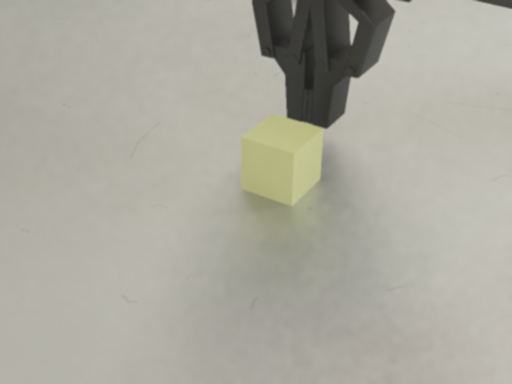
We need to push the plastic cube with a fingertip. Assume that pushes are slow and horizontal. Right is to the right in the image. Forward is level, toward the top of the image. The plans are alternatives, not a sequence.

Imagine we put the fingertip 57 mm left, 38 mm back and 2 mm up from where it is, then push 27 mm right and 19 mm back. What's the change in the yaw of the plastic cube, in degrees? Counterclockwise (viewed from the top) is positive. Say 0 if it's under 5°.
25

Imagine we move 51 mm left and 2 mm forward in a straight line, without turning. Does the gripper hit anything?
No.

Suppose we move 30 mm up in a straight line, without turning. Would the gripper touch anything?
No.

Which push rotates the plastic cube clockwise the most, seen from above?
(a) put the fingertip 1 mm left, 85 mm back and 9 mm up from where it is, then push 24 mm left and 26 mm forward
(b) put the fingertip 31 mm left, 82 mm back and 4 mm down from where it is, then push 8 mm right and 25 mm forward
(a)

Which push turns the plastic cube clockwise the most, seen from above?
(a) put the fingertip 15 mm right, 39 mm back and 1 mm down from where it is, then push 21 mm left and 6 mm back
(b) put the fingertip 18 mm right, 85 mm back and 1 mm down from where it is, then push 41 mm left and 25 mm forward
(b)
